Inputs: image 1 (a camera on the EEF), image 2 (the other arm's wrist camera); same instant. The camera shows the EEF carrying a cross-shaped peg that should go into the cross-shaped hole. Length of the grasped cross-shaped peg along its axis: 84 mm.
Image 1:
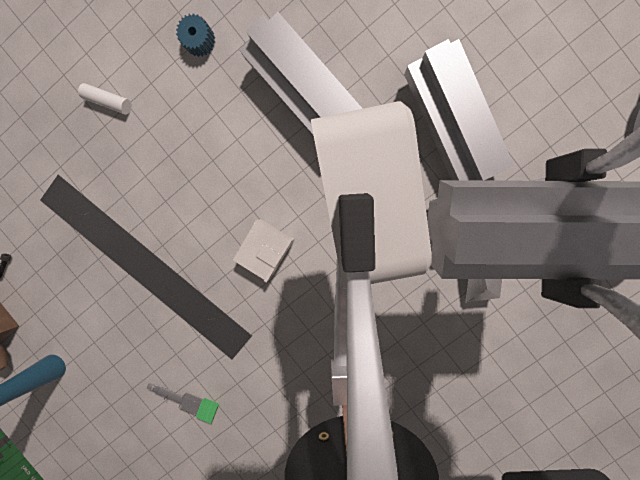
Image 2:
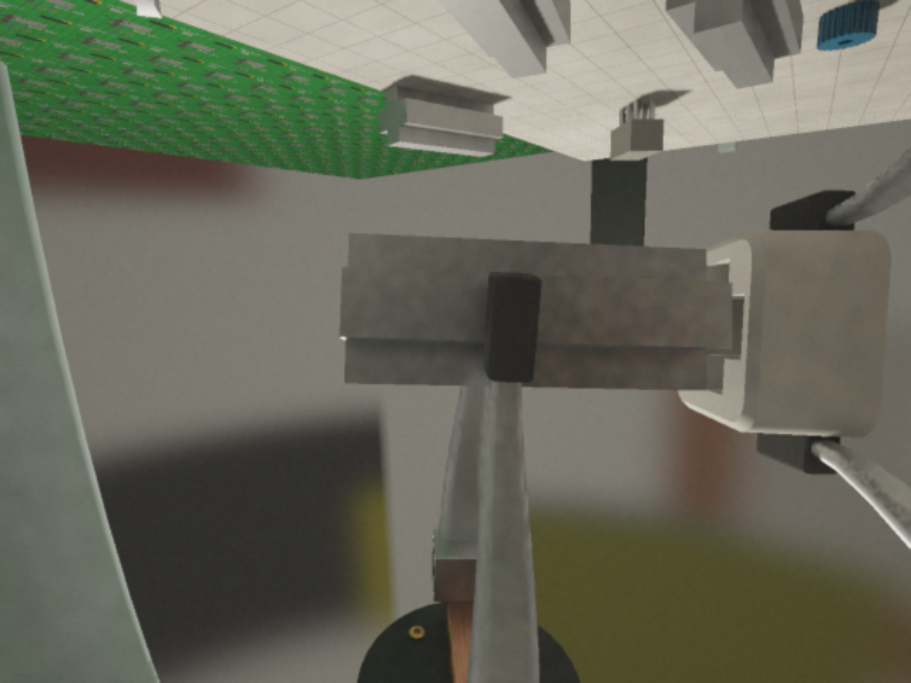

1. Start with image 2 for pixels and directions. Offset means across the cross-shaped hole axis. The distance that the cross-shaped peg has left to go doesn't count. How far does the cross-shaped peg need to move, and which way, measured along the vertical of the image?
1 mm toward the bottom
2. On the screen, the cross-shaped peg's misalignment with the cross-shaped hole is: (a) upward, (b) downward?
(a) upward
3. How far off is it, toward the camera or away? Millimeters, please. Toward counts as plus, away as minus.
+14 mm
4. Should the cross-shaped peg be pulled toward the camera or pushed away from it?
pushed
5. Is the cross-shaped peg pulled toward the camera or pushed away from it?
pulled
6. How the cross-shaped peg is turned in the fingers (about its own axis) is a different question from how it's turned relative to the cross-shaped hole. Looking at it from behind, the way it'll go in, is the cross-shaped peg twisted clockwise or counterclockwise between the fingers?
counterclockwise
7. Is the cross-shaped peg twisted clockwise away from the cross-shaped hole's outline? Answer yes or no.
No
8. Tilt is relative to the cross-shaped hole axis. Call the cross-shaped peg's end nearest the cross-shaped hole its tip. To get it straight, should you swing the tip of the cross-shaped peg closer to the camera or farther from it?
closer
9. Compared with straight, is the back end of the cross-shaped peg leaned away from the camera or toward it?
Toward the camera
